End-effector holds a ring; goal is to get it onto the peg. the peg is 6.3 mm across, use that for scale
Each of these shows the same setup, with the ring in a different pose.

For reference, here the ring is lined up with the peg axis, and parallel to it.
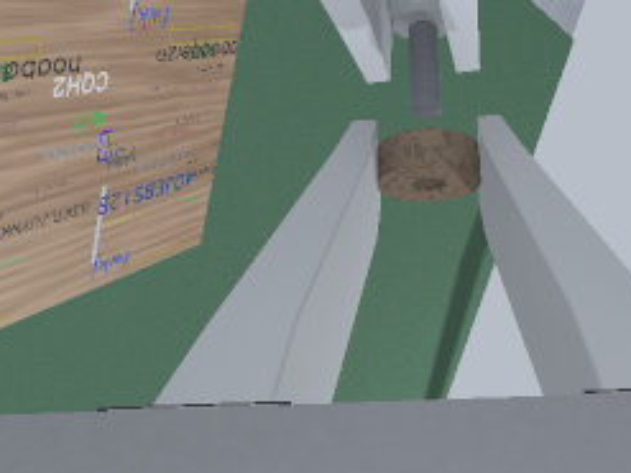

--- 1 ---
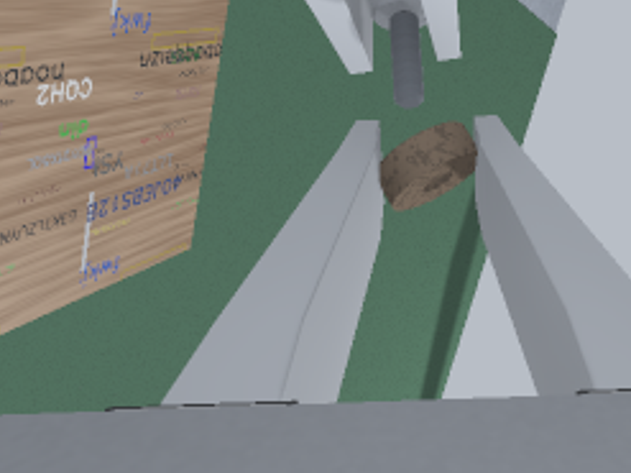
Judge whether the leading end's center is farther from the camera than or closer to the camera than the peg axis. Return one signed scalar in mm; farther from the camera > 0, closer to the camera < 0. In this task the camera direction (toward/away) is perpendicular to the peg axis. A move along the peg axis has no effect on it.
-0.7
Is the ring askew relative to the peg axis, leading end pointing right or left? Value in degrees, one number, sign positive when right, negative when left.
-25
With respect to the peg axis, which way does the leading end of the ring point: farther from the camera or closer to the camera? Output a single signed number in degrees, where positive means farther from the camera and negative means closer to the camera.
-3

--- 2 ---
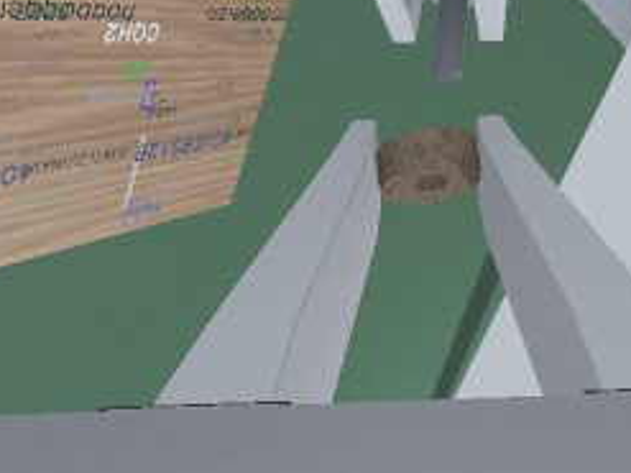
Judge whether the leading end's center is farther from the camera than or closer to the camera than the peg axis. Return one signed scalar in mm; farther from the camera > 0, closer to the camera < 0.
-1.1
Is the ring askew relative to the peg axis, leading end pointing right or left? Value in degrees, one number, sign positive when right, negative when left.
-15
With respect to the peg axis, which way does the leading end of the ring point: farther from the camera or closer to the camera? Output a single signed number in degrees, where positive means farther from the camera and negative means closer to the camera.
1

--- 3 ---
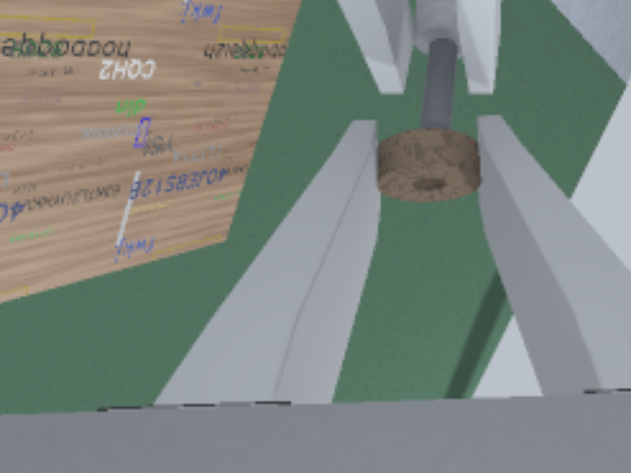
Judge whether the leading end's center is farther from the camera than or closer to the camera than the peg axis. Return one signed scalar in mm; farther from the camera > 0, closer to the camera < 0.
-0.8
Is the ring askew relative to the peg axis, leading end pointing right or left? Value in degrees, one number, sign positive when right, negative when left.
-8
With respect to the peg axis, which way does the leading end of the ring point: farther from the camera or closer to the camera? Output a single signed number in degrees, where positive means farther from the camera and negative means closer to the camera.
-1

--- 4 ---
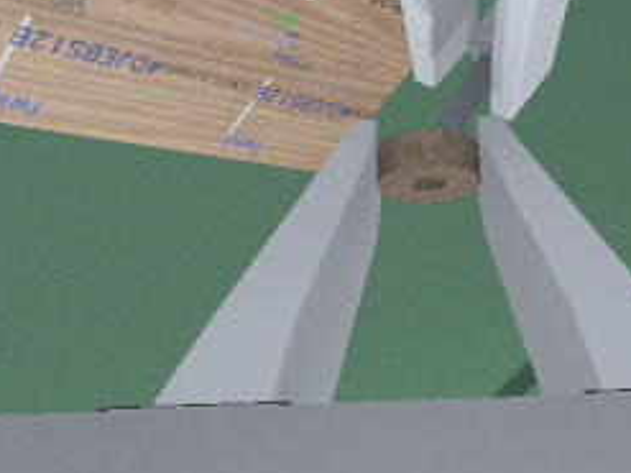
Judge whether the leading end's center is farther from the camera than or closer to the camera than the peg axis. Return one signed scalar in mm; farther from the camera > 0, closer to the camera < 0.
-5.6
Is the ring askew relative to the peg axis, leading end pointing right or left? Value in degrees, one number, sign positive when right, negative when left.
-33
